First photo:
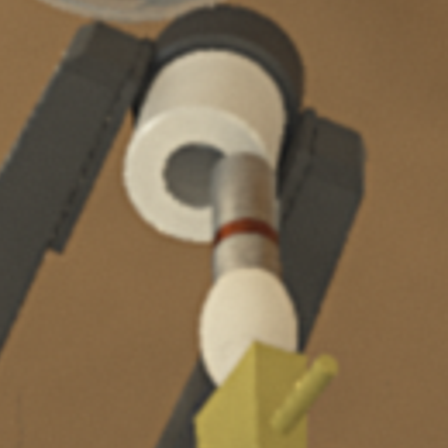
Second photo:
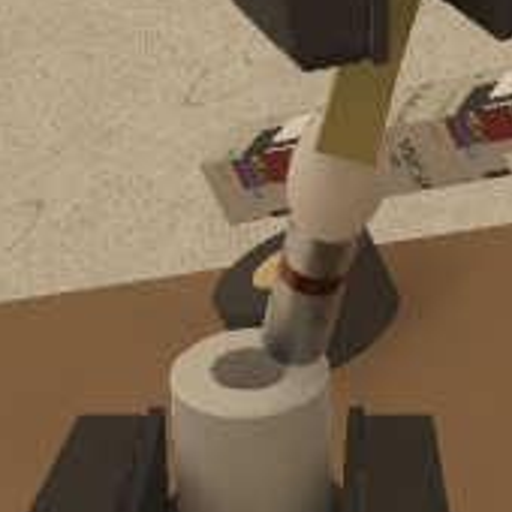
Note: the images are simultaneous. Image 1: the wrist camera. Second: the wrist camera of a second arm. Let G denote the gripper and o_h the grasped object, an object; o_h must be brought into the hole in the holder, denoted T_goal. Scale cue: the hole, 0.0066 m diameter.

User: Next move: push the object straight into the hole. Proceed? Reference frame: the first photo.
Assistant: Not yet. Tilt the object's rear end 10° left and 16° to the near side, pivoting on its tip. Move the object 0.004 m left and 0.002 m to the far side. Then guide it straight in.
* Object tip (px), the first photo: [242, 174]
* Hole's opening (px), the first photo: [198, 175]
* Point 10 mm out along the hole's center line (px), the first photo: [184, 224]
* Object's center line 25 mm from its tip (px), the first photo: [250, 386]
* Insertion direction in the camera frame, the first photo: [-0.02, -0.30, 0.95]
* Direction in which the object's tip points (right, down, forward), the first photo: [-0.12, -0.59, 0.80]
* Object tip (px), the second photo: [293, 342]
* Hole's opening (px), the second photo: [250, 368]
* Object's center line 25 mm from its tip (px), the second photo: [353, 120]
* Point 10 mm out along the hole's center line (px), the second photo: [245, 263]
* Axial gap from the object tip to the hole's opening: 0.001 m
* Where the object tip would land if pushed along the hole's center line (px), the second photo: [293, 352]
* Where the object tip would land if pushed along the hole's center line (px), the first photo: [244, 169]

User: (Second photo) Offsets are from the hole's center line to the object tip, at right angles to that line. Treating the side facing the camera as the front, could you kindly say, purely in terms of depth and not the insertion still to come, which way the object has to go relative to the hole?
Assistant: Toward the front

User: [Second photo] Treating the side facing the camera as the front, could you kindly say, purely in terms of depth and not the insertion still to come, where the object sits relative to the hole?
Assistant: Behind it
